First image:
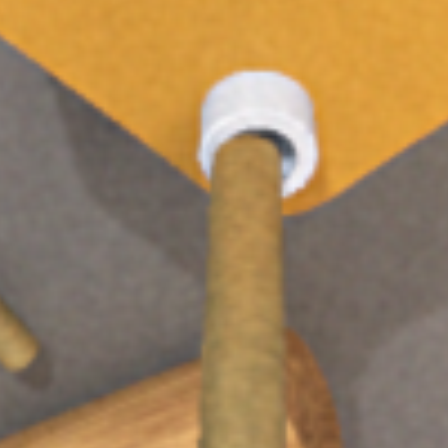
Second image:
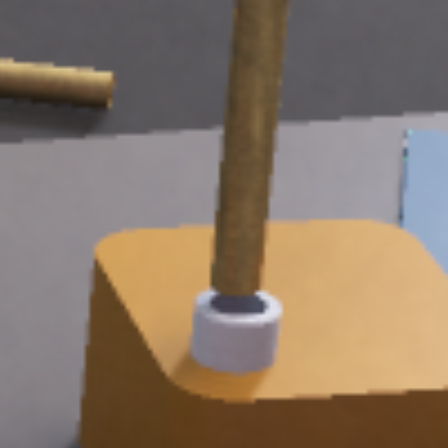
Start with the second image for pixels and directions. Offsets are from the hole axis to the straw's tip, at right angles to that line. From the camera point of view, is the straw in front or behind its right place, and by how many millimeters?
Behind, 2 mm
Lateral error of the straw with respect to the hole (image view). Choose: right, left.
Left
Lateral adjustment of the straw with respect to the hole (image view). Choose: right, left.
Right
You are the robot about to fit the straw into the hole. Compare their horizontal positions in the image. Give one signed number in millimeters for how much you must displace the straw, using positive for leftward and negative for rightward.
-1 mm
